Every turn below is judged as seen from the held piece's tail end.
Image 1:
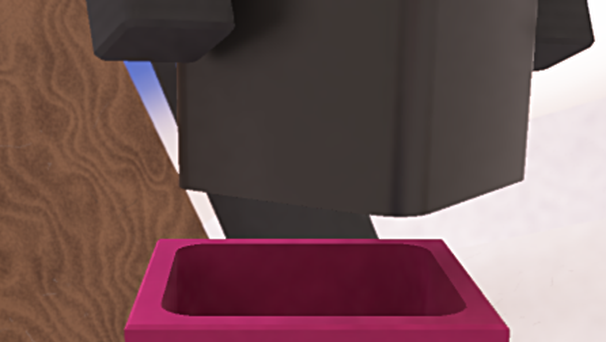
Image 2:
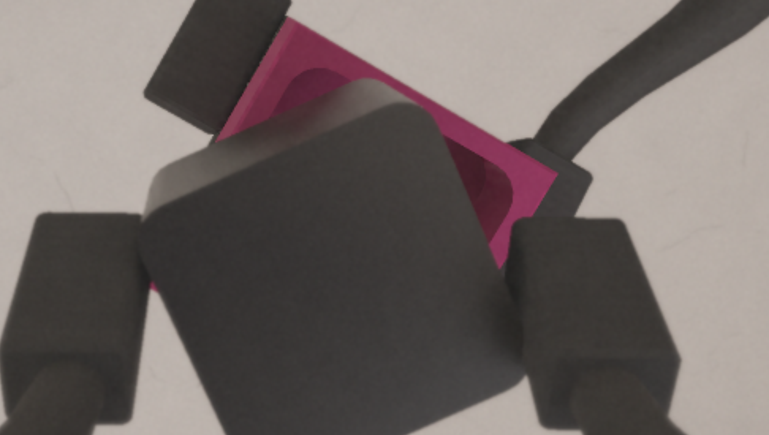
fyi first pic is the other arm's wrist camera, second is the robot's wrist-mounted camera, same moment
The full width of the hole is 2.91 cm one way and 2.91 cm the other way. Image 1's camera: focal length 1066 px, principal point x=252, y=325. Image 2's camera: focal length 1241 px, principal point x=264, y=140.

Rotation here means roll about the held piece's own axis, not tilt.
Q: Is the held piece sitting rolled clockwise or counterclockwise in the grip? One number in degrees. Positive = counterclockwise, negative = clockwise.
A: 24
